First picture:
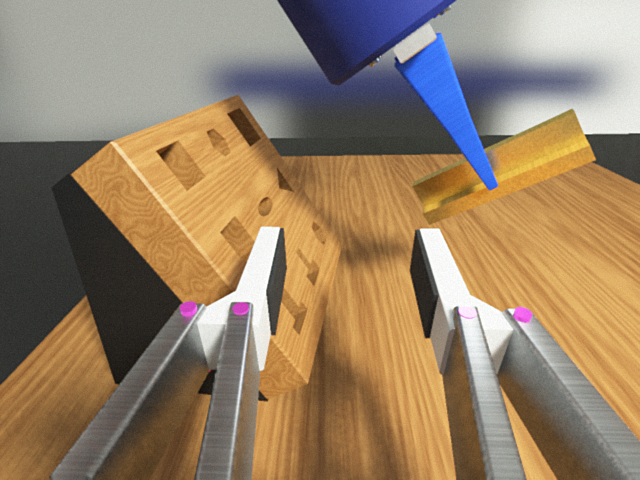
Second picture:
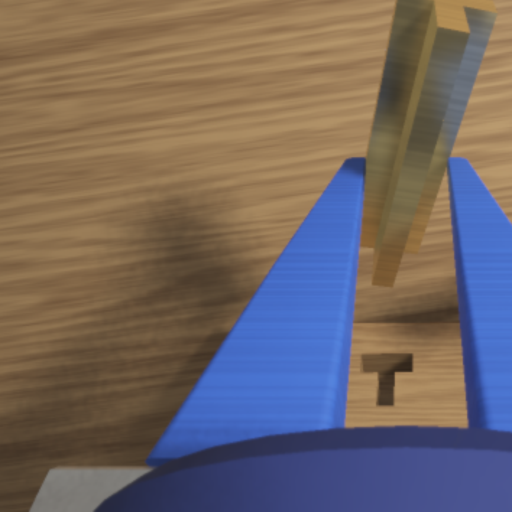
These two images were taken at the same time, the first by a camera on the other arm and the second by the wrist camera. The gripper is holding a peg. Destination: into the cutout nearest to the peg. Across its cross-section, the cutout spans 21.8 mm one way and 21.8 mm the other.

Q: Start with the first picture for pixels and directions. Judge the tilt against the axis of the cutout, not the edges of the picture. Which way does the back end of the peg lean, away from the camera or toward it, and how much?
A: Toward the camera, 11 degrees.
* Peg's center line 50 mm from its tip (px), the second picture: [419, 120]
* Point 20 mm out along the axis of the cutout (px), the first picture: [334, 250]
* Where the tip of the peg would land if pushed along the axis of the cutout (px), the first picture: [303, 261]
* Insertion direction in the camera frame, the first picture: [-0.82, 0.44, 0.36]
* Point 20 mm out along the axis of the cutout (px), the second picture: [384, 352]
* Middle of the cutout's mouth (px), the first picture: [307, 264]

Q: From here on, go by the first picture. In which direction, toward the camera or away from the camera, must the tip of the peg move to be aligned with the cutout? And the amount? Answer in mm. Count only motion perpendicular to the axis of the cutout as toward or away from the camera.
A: Away, 2.9 mm

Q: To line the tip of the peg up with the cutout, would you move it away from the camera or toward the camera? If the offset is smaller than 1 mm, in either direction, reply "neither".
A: Away
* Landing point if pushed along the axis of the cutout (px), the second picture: [390, 386]
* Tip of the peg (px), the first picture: [422, 200]

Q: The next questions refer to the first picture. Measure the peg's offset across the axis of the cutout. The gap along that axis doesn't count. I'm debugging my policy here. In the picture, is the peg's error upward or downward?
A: Upward

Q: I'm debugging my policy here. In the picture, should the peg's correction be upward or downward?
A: Downward
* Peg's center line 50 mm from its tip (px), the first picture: [517, 158]
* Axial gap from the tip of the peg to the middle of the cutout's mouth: 79.0 mm

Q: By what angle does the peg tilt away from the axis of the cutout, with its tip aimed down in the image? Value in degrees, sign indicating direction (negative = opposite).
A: -4

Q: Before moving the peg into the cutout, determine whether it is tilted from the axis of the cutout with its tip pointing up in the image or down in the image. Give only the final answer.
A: Up
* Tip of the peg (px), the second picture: [383, 257]
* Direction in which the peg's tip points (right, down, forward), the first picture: [-0.77, 0.34, 0.54]
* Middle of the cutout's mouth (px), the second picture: [386, 378]

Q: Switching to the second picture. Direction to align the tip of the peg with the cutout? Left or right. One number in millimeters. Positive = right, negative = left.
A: -1.7
